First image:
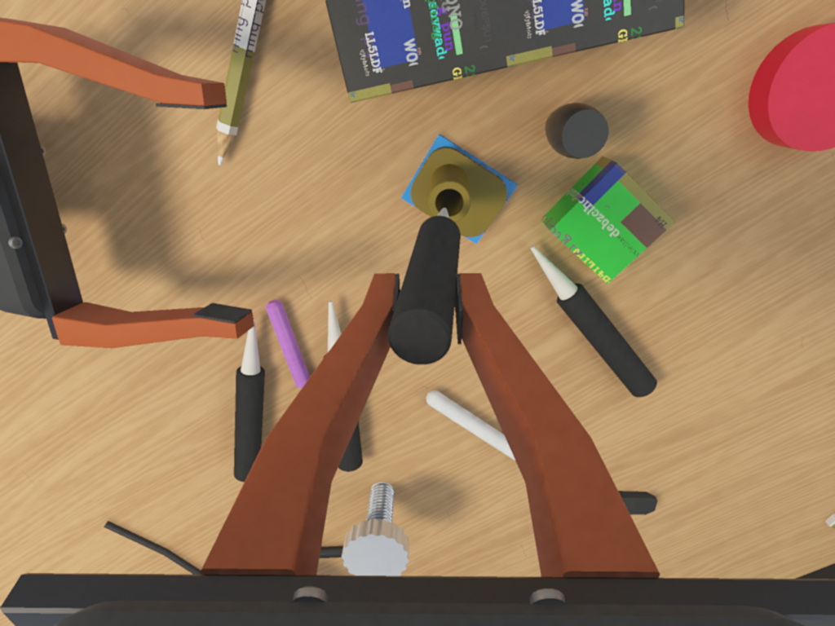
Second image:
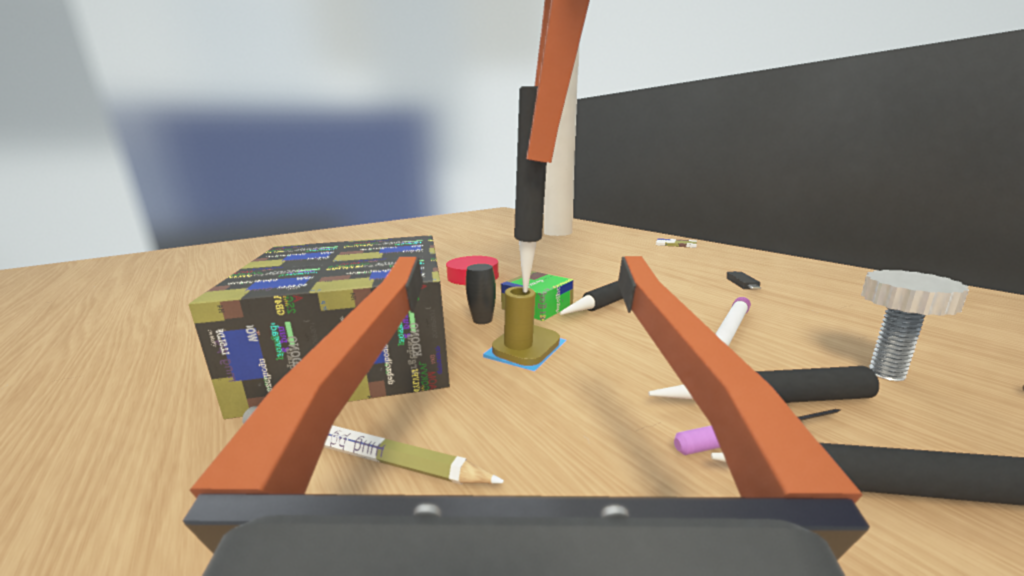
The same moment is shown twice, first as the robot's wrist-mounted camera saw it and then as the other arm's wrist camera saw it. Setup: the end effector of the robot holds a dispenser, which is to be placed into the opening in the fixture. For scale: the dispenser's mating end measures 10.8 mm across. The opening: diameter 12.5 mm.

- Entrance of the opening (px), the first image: [449, 202]
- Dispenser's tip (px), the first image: [444, 210]
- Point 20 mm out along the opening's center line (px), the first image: [449, 216]
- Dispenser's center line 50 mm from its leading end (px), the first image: [436, 251]
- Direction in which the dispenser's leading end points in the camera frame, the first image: [0.10, -0.46, 0.88]
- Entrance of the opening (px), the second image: [520, 291]
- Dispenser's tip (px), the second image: [525, 291]
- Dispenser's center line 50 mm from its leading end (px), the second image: [529, 209]
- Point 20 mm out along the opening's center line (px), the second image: [521, 260]
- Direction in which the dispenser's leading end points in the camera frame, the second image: [-0.03, 0.91, 0.40]
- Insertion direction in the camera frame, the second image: [-0.03, 0.93, 0.36]
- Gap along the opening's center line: 1.1 mm
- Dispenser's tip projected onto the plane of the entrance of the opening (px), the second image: [525, 293]
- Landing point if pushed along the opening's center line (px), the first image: [444, 209]
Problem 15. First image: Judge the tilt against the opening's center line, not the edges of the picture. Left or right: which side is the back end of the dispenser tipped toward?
Left
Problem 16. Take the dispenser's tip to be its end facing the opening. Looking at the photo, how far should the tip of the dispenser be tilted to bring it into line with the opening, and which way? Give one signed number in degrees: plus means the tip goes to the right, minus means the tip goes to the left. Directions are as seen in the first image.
-3°
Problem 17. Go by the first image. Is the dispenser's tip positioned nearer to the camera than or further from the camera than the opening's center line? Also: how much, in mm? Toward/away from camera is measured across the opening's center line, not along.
Further, 2.9 mm
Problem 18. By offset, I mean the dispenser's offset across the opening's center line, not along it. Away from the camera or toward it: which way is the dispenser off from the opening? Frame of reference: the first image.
away
